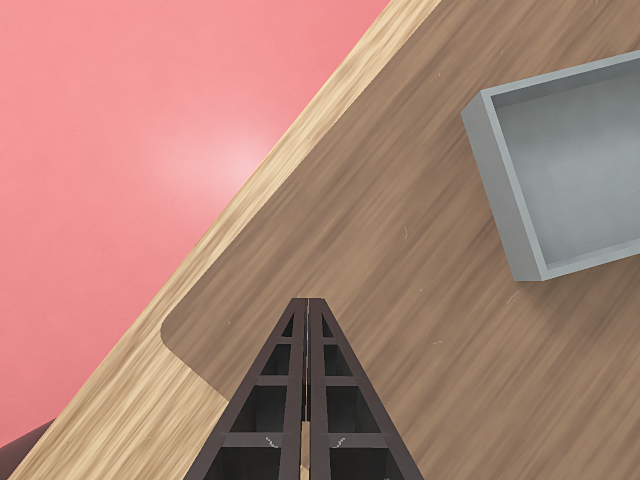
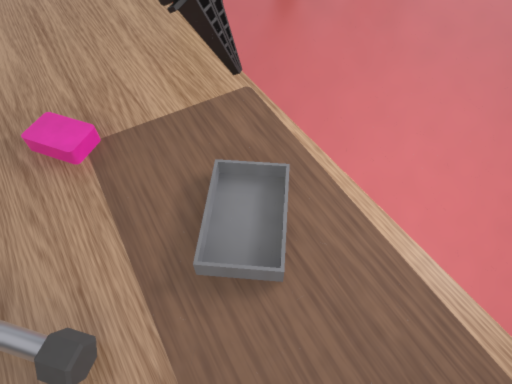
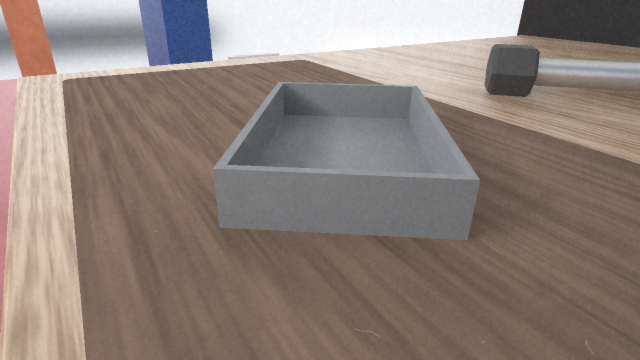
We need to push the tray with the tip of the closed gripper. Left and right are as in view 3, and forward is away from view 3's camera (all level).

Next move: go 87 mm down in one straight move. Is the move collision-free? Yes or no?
No
